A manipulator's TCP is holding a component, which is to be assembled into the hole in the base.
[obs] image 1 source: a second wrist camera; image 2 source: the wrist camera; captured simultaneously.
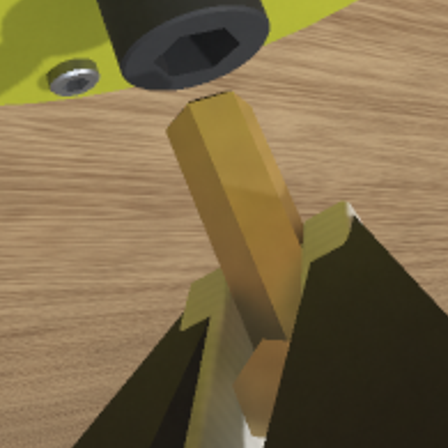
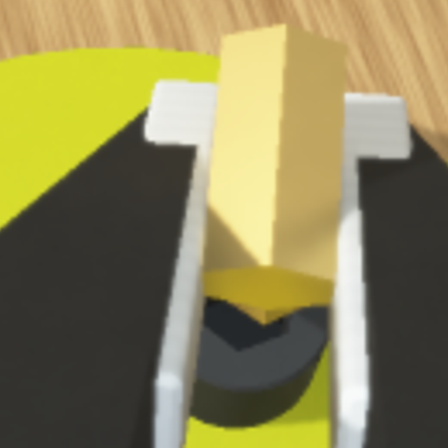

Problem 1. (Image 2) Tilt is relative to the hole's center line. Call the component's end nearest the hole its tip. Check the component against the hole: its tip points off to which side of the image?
Right
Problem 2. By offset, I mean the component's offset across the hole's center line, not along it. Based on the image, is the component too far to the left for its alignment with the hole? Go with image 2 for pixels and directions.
No
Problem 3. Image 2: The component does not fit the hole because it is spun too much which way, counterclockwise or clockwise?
counterclockwise
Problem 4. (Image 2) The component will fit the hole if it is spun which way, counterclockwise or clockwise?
clockwise
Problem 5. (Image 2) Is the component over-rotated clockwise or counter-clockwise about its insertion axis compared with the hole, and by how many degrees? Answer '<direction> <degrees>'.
counter-clockwise 4
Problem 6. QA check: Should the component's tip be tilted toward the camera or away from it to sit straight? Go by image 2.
The tip should be tilted 5° toward the camera.
